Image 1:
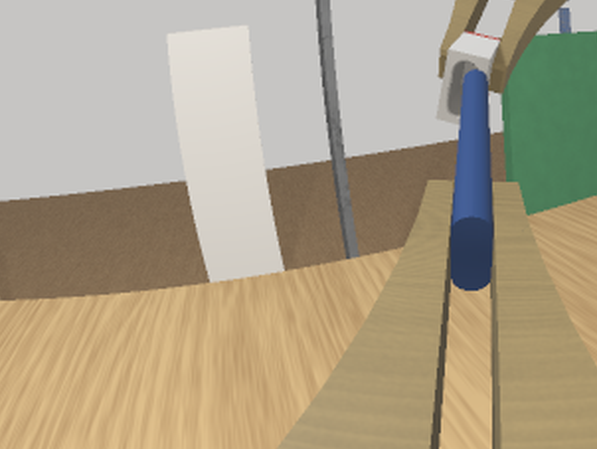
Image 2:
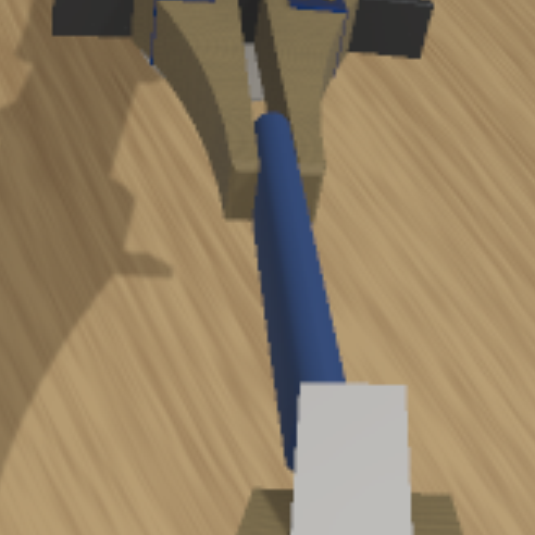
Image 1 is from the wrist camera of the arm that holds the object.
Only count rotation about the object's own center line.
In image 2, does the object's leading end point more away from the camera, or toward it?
toward
